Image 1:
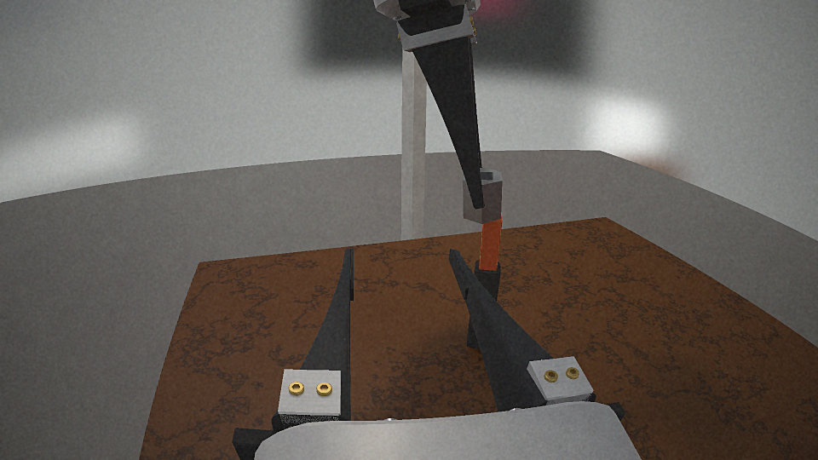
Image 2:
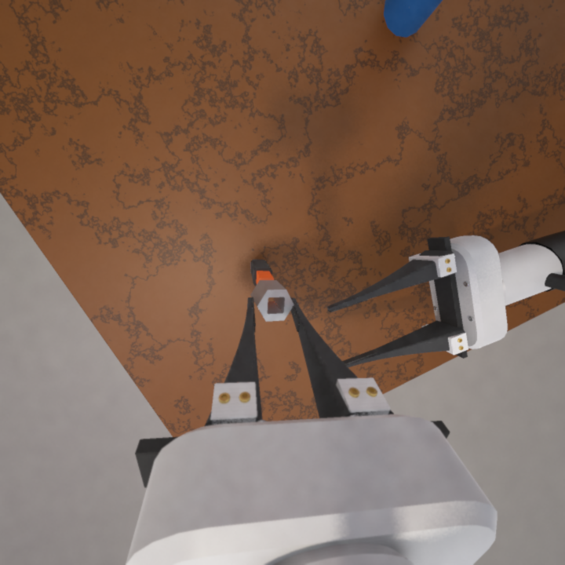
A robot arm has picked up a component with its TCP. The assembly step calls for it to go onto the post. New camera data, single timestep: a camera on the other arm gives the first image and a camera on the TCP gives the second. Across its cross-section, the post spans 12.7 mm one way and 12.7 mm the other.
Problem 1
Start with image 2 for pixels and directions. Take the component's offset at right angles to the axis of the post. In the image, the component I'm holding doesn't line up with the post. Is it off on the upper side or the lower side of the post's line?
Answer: lower
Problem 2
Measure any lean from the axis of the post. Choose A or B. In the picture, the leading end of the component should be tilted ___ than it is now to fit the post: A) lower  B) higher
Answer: A
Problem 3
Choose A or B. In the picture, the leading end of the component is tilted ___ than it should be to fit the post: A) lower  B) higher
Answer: B
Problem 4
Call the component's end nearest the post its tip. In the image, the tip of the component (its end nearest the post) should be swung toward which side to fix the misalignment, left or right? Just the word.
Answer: right
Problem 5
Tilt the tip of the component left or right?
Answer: Right
